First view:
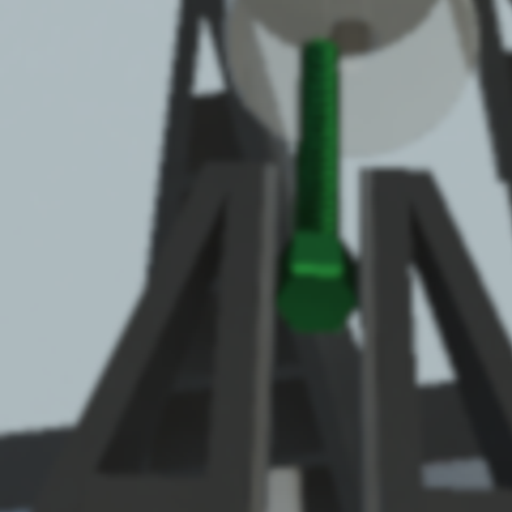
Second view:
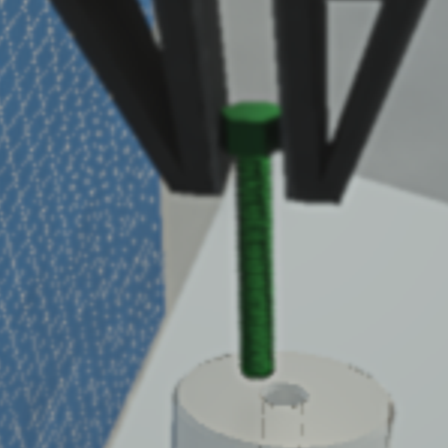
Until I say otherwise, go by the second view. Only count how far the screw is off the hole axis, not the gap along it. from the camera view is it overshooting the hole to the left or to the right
to the left

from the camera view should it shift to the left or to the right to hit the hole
to the right

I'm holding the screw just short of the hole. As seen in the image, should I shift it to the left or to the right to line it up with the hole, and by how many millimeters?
To the right, 2.3 mm

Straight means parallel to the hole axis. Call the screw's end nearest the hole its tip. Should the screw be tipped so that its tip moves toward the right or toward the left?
Its tip should move toward the left.

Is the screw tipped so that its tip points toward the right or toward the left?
Its tip points toward the right.

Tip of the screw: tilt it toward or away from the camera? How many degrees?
Toward, 8.9°
